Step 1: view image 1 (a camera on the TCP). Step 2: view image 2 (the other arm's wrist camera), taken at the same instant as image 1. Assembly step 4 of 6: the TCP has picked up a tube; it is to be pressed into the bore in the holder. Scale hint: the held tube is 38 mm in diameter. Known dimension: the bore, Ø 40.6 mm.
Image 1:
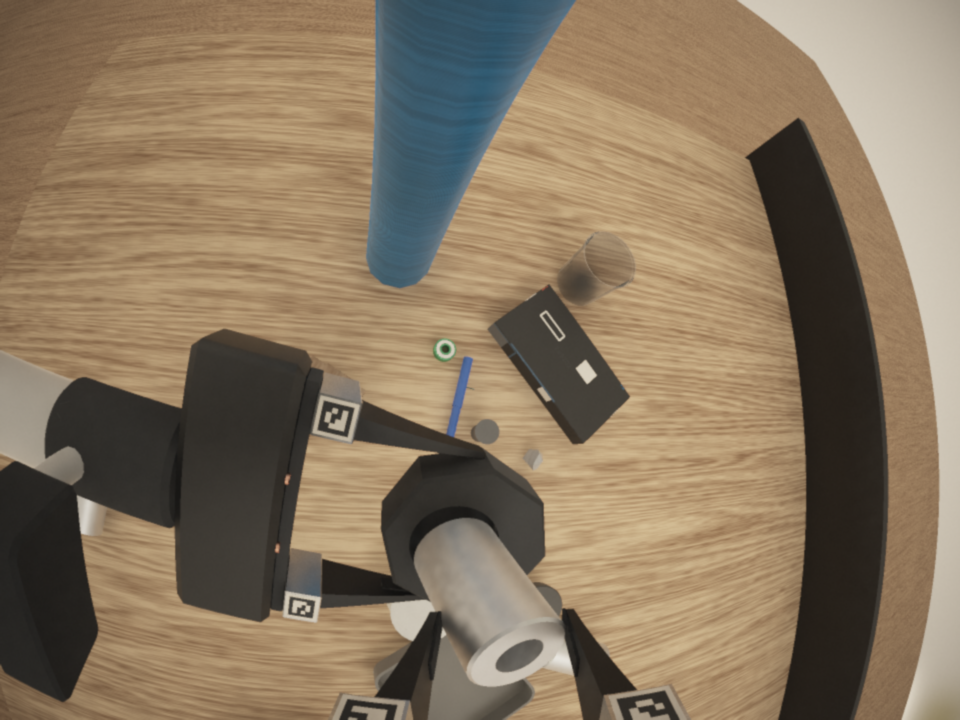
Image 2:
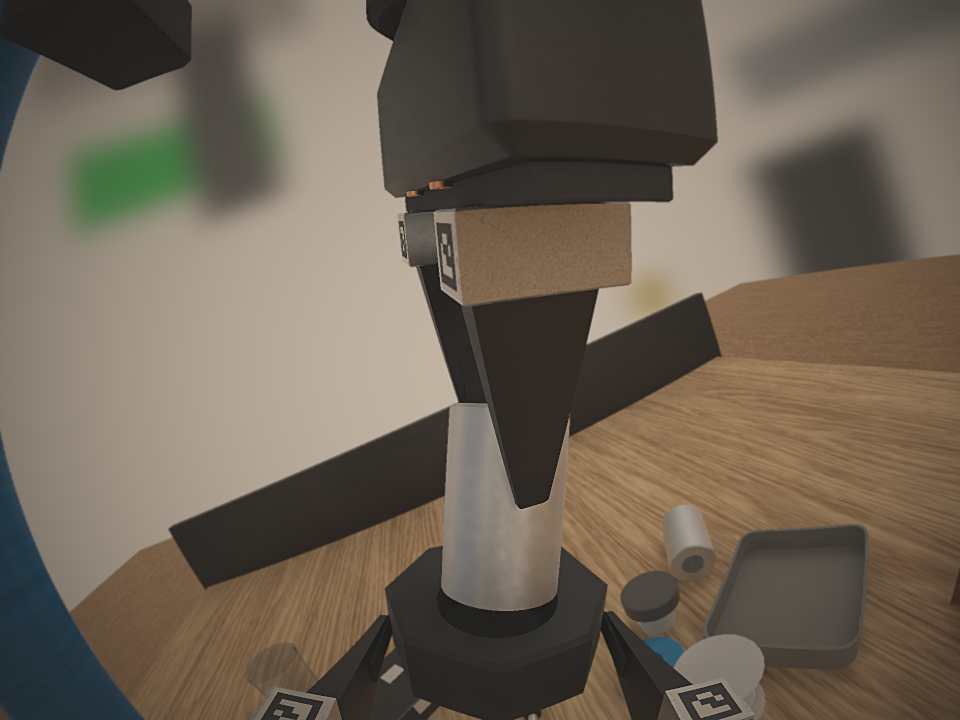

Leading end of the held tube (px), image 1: (455, 552)
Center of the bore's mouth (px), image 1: (454, 545)
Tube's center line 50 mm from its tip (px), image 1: (506, 636)
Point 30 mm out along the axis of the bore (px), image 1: (465, 586)
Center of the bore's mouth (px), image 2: (497, 598)
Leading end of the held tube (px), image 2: (499, 586)
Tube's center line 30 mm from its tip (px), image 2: (504, 500)
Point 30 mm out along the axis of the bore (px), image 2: (497, 522)
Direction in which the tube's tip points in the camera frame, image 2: [-0.06, 0.99, -0.12]
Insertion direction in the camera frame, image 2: [0.01, 0.99, 0.13]
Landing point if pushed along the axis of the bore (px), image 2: (499, 598)
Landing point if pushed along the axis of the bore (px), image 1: (454, 546)

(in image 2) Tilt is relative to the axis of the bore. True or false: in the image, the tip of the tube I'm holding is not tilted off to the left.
False

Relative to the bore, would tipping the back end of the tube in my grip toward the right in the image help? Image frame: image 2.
No

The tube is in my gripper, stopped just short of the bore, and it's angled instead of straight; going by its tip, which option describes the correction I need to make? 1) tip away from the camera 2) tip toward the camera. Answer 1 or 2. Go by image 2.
1

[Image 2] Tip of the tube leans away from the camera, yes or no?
No

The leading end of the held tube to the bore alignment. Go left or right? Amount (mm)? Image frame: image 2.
Left, 0.7 mm

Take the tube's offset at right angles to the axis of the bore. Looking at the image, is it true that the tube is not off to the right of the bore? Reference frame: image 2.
No

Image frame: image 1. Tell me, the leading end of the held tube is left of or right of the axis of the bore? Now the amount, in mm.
Left, 0.3 mm

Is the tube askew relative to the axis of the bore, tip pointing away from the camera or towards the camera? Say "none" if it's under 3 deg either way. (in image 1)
Towards

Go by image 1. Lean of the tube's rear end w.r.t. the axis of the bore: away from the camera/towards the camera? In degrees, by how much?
Away, 10 deg
